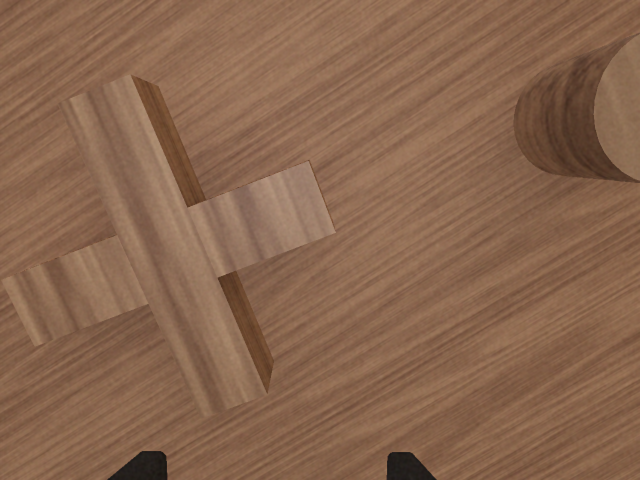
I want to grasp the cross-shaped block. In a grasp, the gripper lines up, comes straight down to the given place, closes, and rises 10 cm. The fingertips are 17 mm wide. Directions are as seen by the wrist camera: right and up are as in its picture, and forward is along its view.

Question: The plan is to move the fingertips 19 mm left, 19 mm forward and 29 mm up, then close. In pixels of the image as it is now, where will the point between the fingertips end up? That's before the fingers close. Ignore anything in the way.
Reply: [222, 359]

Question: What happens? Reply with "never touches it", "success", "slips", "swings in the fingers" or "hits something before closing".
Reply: success

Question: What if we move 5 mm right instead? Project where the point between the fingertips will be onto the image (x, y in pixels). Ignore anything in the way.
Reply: [295, 475]
